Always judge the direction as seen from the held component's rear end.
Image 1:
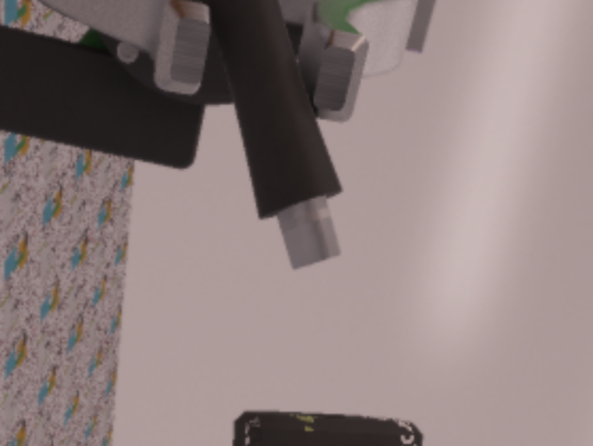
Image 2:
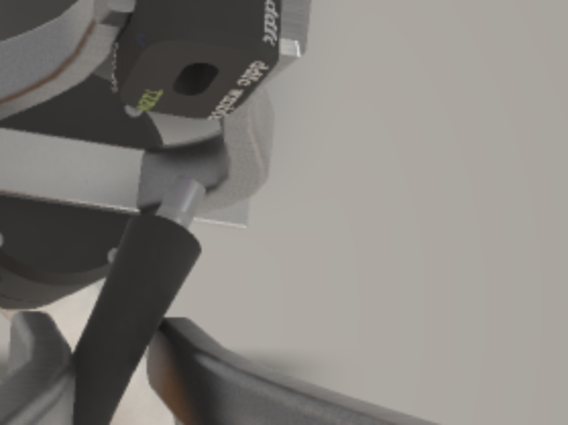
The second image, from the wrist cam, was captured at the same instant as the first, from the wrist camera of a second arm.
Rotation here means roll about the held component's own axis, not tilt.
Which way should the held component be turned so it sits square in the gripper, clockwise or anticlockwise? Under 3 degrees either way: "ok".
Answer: clockwise
